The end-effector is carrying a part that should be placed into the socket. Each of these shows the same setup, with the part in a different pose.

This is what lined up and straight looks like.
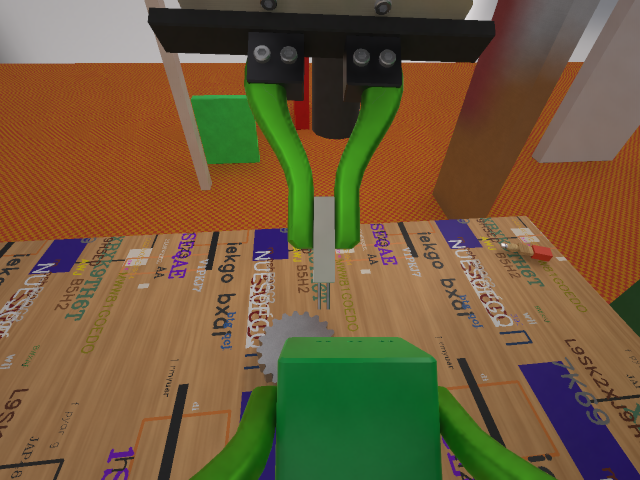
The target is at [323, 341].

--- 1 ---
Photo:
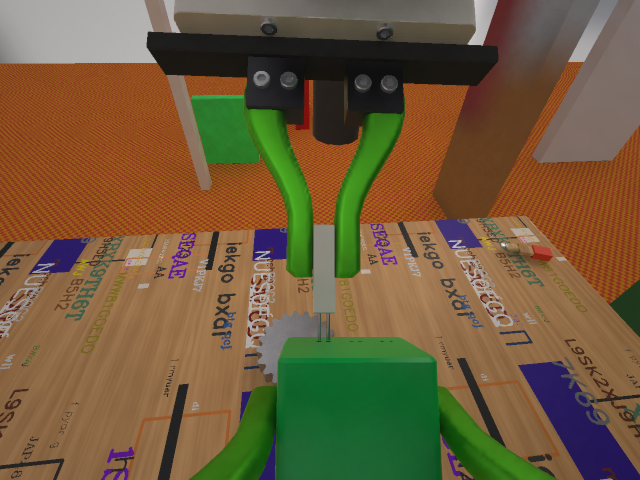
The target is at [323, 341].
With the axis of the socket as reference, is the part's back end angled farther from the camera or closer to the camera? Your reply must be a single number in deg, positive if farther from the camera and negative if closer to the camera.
0

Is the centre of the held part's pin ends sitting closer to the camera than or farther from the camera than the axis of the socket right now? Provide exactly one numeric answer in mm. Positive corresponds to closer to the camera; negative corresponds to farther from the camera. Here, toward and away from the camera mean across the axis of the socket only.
0
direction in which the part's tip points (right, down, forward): [0.00, 0.99, -0.14]

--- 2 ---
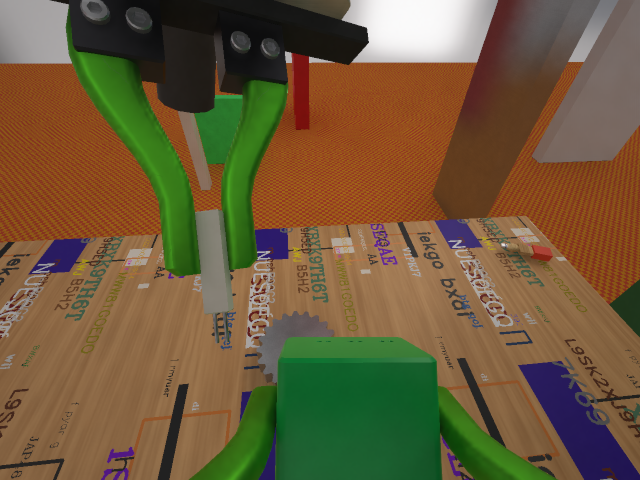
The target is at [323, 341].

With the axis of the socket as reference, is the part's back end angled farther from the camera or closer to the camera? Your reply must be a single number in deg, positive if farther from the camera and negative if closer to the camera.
-5

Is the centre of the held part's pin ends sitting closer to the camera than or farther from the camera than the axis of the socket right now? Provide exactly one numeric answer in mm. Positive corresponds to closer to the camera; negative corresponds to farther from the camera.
7
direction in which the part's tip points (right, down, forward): [0.12, 0.99, -0.04]

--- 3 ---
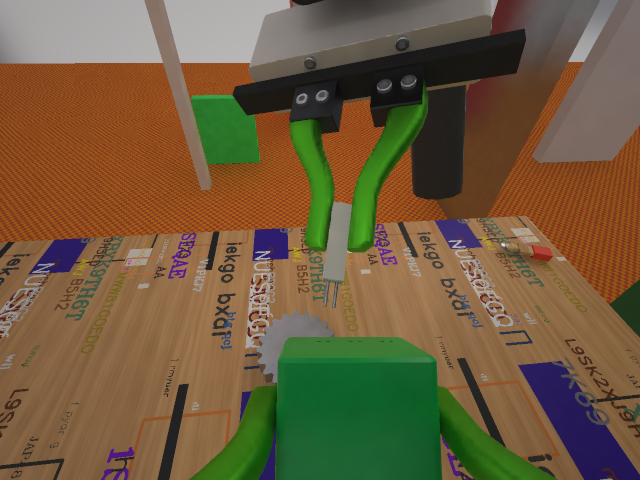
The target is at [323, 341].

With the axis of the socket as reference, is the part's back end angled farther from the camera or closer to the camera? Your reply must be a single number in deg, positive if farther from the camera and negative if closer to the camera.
13

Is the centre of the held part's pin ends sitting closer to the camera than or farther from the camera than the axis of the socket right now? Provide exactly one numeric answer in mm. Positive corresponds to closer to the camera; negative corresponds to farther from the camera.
0
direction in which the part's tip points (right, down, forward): [-0.14, 0.93, -0.35]

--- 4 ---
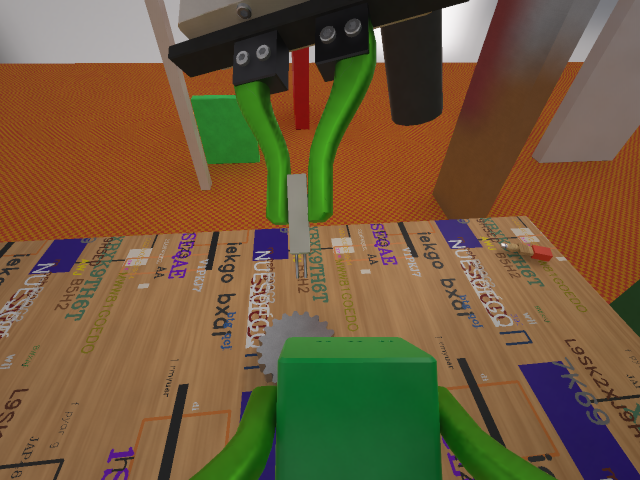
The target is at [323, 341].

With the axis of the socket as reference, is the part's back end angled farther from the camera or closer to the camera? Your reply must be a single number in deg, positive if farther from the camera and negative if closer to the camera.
0

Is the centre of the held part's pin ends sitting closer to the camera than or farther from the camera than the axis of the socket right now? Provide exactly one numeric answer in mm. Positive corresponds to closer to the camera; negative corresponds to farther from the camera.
-5
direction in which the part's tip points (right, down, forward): [0.05, 0.99, -0.14]

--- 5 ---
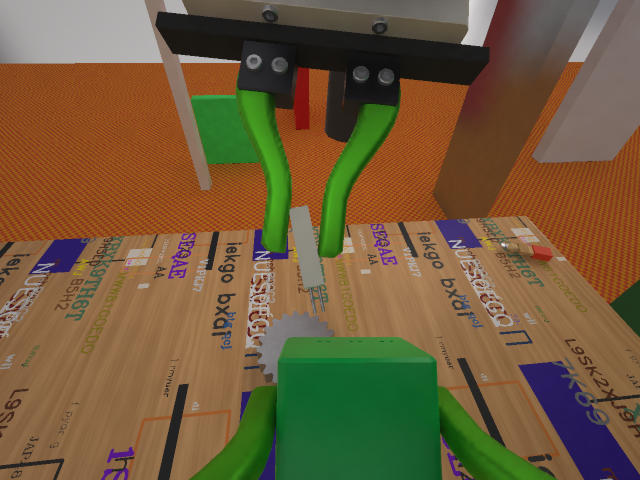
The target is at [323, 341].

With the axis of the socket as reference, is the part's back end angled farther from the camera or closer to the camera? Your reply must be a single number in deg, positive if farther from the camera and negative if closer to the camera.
5

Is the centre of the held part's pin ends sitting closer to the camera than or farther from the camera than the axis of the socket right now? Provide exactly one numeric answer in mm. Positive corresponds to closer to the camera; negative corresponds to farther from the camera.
-3
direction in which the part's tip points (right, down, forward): [0.20, 0.95, -0.22]

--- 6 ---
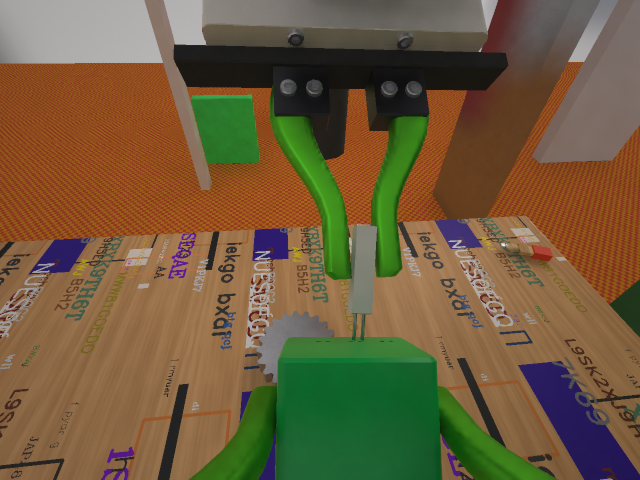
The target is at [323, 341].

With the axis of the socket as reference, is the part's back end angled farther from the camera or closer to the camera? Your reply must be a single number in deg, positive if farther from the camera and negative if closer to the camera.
-3

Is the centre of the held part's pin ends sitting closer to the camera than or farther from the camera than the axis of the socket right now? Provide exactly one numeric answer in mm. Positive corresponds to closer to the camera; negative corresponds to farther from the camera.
-2
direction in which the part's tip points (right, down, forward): [-0.07, 0.99, -0.08]

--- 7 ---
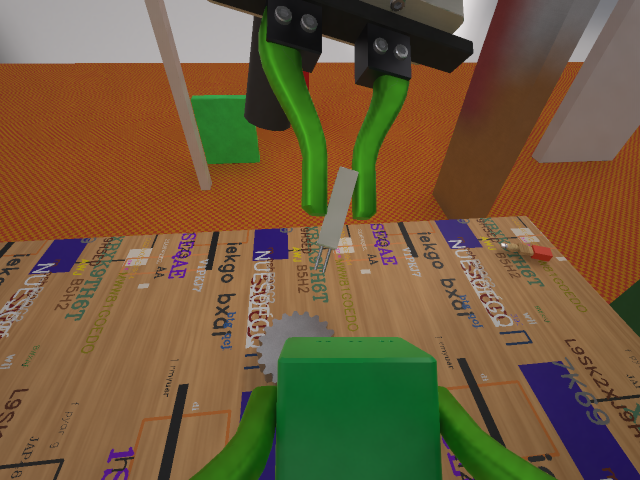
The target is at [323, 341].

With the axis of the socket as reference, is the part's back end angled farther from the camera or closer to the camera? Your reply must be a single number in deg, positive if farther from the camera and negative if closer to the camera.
1

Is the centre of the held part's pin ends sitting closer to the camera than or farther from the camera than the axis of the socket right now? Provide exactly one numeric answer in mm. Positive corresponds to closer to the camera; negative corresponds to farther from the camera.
-2
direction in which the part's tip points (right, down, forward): [-0.28, 0.95, -0.16]
